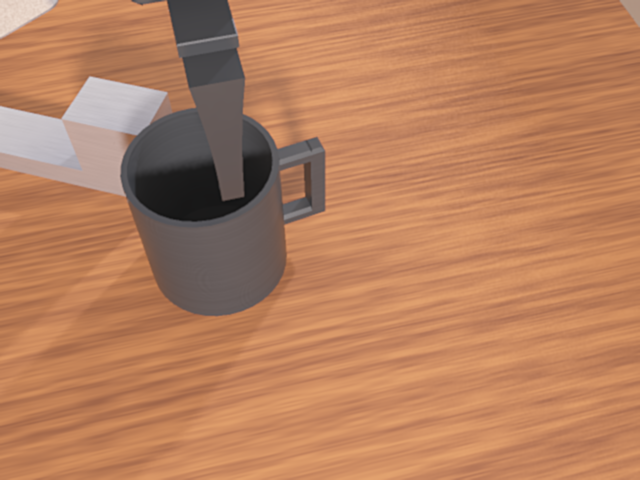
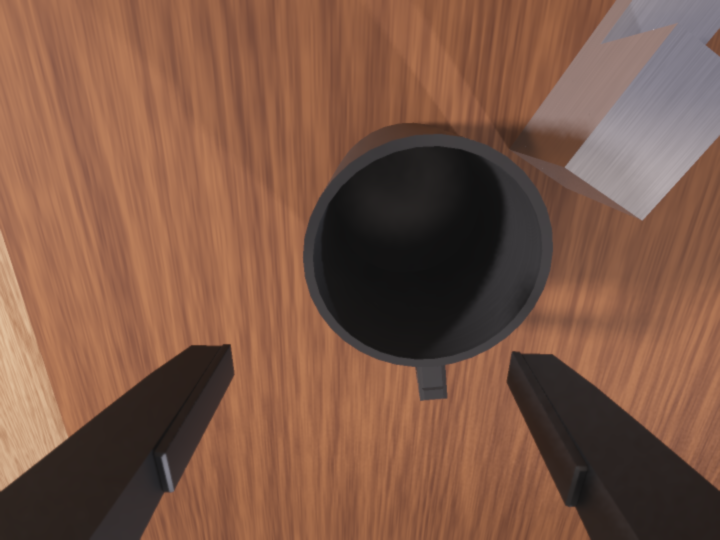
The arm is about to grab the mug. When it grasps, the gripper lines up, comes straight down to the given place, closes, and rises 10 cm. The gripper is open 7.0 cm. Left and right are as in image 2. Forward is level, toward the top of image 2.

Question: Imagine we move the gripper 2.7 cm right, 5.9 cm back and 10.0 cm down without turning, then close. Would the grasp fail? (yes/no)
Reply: no

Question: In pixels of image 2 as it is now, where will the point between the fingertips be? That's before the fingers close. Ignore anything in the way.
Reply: (420, 346)

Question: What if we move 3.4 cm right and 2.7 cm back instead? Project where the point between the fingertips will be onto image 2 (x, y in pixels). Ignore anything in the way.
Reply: (489, 446)

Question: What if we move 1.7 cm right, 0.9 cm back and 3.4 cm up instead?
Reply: (459, 514)
